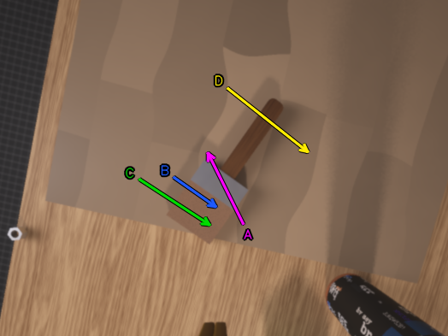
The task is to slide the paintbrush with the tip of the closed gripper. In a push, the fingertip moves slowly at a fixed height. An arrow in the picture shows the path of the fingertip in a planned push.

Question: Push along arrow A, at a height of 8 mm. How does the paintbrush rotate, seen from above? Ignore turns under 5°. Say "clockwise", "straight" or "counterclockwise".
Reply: clockwise
